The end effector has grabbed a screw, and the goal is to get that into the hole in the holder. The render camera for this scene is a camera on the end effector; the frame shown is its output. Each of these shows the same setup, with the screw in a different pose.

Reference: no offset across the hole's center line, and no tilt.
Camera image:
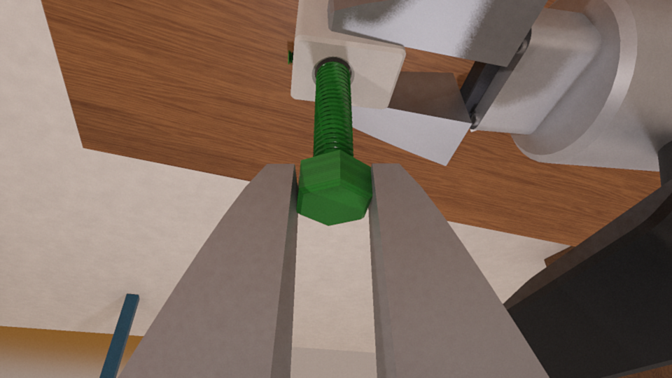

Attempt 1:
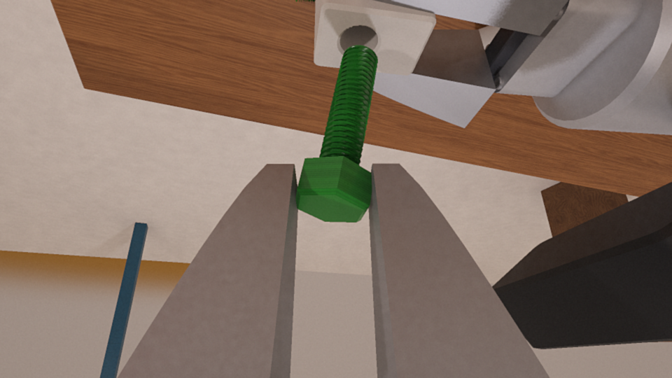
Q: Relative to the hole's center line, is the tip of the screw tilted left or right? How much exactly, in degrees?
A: 10 degrees right

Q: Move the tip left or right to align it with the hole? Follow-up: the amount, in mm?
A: 0 mm

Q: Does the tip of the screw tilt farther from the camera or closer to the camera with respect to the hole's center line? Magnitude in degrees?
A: 2 degrees farther

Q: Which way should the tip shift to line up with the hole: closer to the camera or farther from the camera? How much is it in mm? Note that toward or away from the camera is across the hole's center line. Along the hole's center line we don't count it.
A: 0 mm
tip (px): (360,58)

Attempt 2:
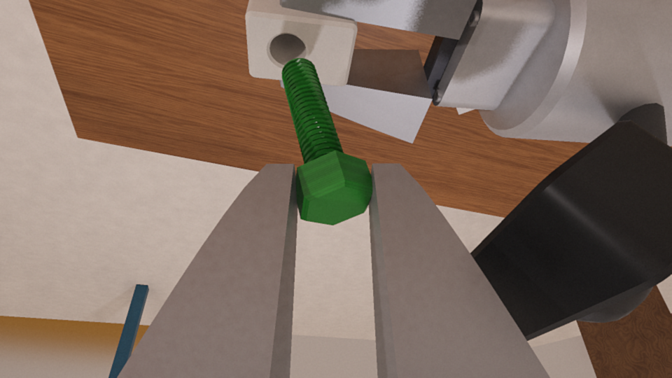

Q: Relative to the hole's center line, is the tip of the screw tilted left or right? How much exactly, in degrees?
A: 14 degrees left

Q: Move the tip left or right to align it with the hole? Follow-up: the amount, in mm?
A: 4 mm left

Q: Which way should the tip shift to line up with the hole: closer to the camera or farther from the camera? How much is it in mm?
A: 0 mm
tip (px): (298,72)

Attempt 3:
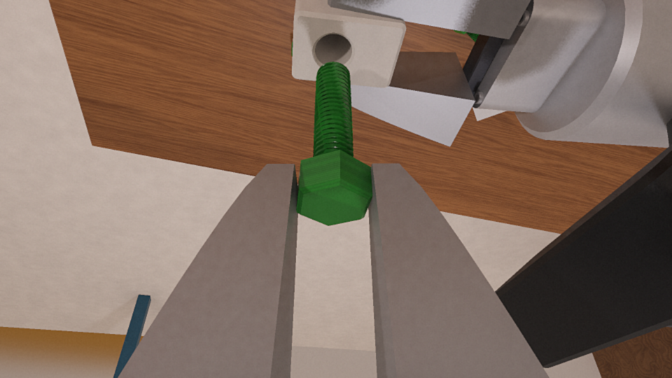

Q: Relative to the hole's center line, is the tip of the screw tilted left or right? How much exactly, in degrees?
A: 0 degrees

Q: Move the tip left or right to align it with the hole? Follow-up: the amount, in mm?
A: 0 mm

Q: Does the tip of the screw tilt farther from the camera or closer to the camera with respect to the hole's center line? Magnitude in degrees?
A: 0 degrees

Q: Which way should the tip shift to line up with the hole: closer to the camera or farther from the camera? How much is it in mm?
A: 5 mm closer
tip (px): (333,75)

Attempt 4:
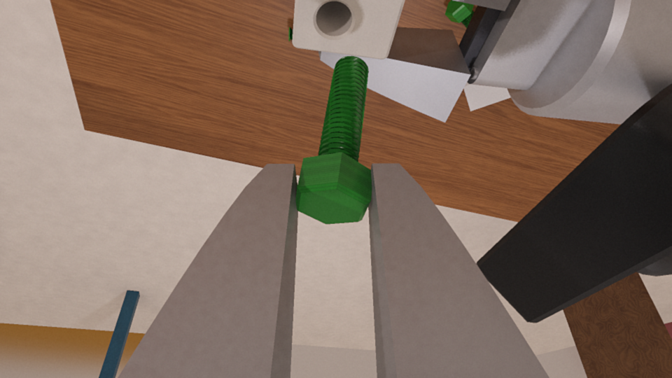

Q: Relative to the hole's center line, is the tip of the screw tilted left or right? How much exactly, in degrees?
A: 7 degrees right

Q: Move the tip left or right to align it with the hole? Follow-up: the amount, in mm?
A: 5 mm left

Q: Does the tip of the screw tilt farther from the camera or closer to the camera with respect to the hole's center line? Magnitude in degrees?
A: 3 degrees closer

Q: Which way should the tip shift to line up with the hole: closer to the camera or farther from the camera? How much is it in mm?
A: 8 mm closer
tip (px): (351,69)

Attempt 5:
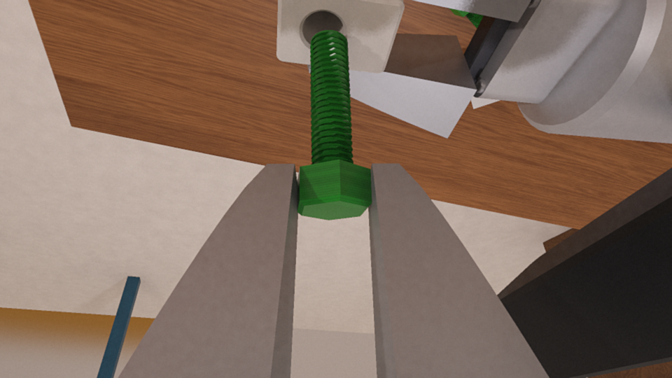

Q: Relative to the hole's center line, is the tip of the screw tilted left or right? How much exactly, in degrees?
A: 2 degrees left

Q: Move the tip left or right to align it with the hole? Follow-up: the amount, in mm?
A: 2 mm left

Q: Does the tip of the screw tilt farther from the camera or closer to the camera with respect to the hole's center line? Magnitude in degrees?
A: 15 degrees closer

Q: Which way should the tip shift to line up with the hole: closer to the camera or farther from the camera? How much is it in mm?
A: 2 mm closer
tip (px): (329,42)

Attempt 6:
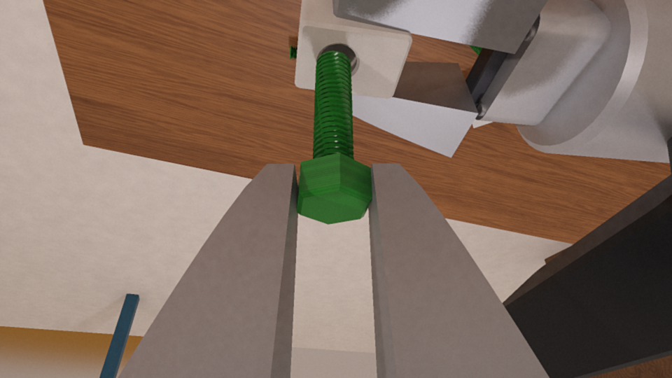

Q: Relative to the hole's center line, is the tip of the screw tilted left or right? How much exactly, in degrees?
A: 0 degrees

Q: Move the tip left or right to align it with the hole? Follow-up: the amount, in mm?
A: 2 mm right

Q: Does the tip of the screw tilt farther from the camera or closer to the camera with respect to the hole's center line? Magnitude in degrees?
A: 6 degrees closer

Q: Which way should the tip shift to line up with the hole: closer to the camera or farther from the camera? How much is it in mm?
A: 1 mm farther
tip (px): (333,64)

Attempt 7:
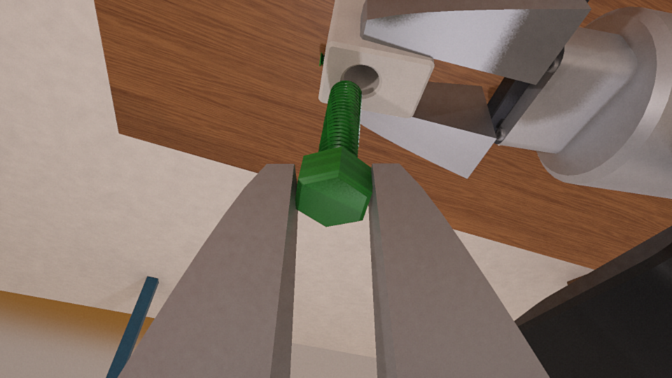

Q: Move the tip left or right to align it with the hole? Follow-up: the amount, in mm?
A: 5 mm right

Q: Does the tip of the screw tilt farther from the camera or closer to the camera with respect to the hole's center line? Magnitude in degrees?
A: 9 degrees farther

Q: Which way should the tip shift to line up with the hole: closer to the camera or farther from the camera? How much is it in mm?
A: 4 mm closer
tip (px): (345,94)
